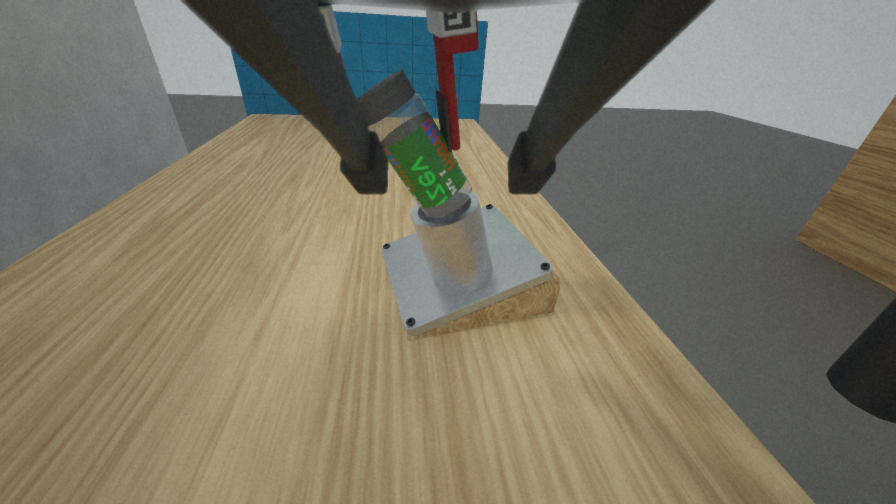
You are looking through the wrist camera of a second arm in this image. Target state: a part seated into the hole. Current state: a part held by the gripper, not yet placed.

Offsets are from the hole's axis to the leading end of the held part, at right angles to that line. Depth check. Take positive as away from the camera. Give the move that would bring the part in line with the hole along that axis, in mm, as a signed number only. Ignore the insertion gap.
+5.9
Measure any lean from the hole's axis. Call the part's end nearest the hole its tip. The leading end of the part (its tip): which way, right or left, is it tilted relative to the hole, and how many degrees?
Right, 16°
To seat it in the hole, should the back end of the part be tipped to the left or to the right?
right
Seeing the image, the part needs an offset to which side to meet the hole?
The left
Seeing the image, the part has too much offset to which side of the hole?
The right
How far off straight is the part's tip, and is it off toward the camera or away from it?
3°, toward the camera
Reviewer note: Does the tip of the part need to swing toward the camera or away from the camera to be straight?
The tip needs to swing 3° away from the camera.
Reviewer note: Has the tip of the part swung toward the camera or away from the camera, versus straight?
The tip has swung 3° toward the camera.
